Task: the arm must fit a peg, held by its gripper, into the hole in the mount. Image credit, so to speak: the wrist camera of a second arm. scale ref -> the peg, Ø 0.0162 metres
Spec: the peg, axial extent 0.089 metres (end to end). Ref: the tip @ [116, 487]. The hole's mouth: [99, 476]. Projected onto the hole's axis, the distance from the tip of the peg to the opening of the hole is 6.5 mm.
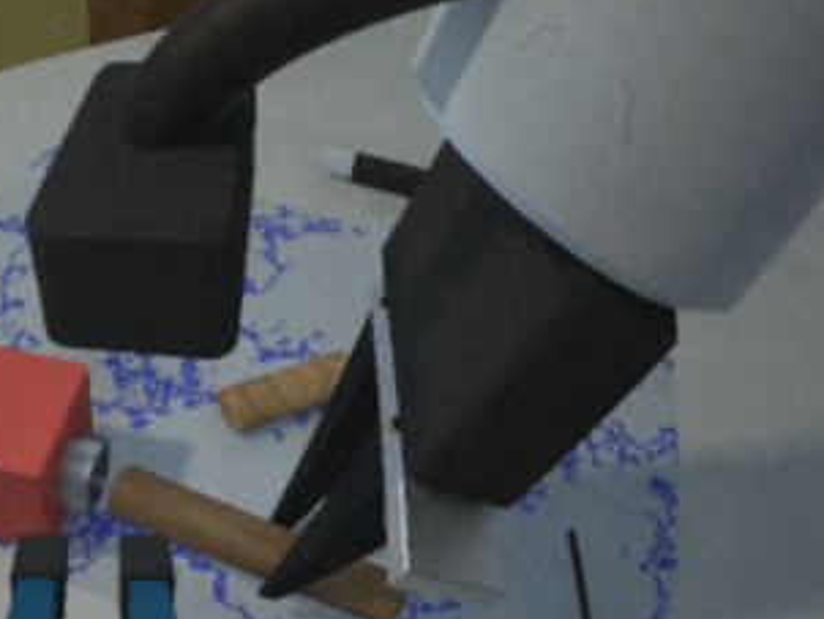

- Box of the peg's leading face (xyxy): [106, 468, 125, 506]
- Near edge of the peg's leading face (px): [112, 486]
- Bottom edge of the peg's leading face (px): [108, 506]
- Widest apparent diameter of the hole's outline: 63 px
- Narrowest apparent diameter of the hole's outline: 13 px
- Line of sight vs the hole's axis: 78 deg
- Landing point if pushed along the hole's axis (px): [95, 482]

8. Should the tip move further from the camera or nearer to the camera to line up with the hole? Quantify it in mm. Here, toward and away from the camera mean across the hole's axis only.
Hard to tell from this view: somewhere between 9.0 mm nearer and 9.0 mm further. I'd look again from closer, or from another side.

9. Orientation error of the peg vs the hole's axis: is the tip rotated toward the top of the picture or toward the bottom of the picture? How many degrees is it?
Up, 10 deg

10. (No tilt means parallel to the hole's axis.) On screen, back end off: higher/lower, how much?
Lower, 10°
